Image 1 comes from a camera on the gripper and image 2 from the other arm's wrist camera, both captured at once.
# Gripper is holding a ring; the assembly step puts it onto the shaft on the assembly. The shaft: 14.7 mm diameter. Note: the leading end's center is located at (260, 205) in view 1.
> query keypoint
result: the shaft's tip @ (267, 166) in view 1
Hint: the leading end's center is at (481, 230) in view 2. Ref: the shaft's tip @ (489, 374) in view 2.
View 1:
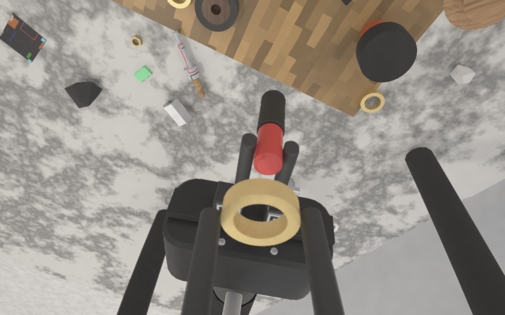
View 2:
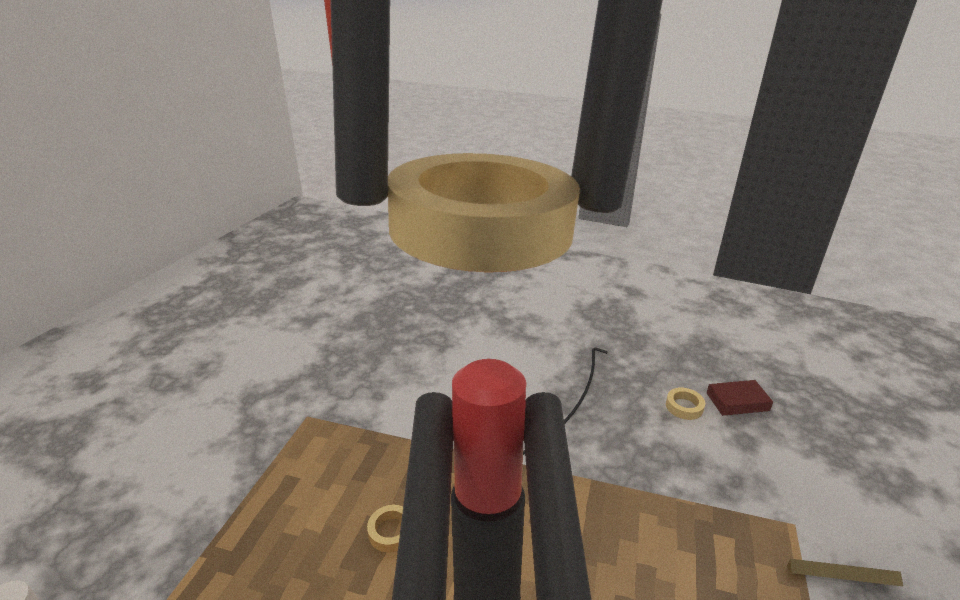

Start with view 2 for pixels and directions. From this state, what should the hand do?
Swing the ring's back end 2.7° left, pivoting on its leading end. Then guide it straight on.
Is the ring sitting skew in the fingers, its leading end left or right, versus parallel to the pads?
Right
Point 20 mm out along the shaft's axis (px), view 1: (265, 194)
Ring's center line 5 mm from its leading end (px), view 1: (260, 214)
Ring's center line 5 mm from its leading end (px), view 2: (482, 203)
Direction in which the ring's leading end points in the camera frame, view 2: [-0.05, 0.86, 0.50]
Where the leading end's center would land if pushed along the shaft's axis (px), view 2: (480, 367)
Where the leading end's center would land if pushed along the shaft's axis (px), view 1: (265, 163)
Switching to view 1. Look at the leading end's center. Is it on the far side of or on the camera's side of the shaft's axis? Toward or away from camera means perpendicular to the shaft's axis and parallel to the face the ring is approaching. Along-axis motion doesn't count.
Camera's side
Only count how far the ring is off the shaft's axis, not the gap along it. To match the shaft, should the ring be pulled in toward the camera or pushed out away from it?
Pushed out
